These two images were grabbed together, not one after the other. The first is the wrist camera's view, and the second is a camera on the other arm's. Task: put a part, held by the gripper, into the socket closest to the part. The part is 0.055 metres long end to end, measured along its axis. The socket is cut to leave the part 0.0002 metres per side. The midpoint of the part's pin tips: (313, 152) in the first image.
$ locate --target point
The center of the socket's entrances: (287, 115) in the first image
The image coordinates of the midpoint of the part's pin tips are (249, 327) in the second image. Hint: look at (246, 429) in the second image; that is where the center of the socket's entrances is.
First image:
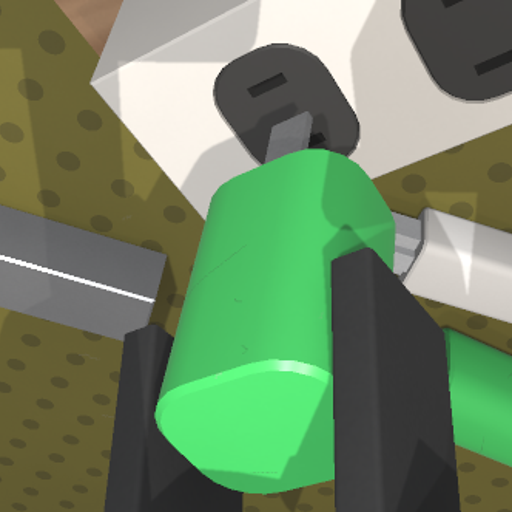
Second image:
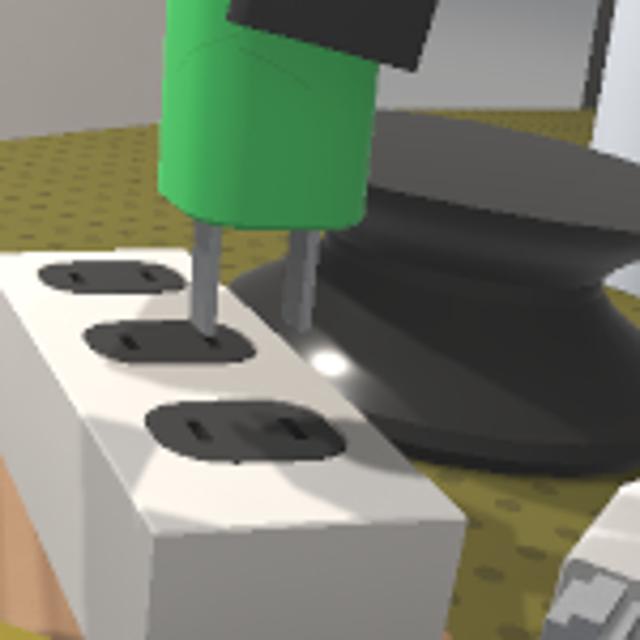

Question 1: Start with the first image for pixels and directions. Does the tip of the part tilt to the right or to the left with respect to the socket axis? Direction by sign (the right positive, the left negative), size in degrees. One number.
1
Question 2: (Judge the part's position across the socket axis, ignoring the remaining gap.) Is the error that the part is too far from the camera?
No
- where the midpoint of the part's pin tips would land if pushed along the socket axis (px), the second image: (239, 412)
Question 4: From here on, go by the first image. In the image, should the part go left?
Yes
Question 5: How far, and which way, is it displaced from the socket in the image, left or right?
5.0 mm right
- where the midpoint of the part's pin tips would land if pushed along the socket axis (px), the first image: (319, 106)
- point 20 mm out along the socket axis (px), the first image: (274, 193)
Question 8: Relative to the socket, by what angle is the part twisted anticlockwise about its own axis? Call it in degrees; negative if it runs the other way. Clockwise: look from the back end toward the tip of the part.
0
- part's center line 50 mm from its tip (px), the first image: (273, 402)
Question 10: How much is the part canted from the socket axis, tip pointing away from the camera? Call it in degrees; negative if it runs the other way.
1
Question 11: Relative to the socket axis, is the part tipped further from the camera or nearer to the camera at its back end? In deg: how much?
nearer, 1°
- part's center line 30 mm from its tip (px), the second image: (267, 99)
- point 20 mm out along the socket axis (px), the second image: (263, 281)
